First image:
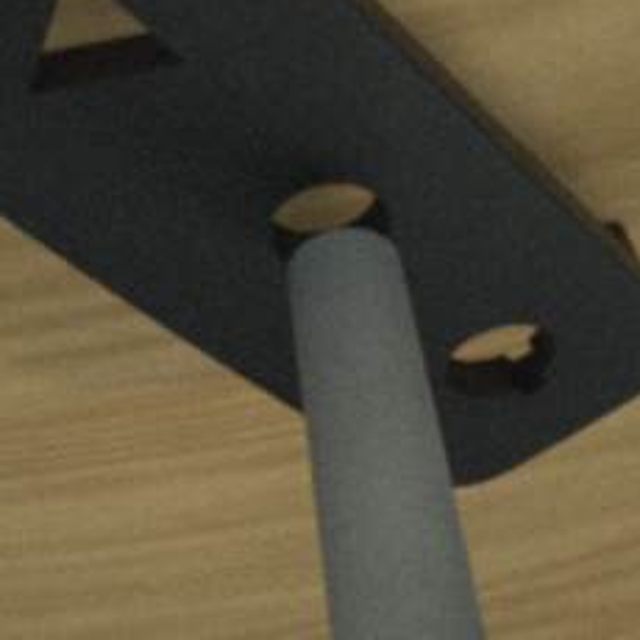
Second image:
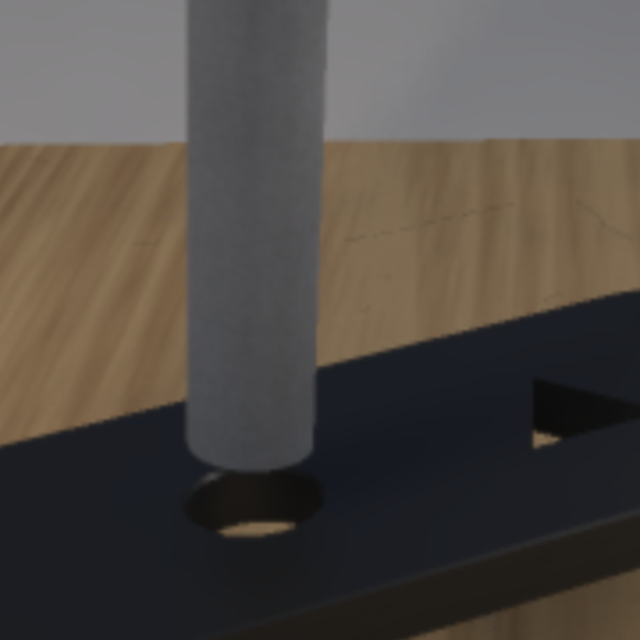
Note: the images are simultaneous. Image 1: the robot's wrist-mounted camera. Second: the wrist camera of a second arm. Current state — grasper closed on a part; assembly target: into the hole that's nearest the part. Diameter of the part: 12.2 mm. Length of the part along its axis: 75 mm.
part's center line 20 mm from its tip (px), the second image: (253, 246)
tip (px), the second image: (250, 441)
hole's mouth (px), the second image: (253, 498)

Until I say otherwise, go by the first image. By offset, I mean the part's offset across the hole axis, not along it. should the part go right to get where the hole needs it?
no
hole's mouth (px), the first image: (328, 231)
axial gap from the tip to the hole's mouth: 6.7 mm
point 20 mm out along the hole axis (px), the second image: (236, 312)
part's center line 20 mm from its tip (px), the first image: (368, 407)
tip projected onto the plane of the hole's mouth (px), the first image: (334, 228)
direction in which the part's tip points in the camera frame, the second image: [-0.05, 0.84, 0.54]
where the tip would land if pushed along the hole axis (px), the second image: (256, 501)

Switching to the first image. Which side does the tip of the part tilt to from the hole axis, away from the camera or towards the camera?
away

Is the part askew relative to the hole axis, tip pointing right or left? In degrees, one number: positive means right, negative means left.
1
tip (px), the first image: (343, 271)
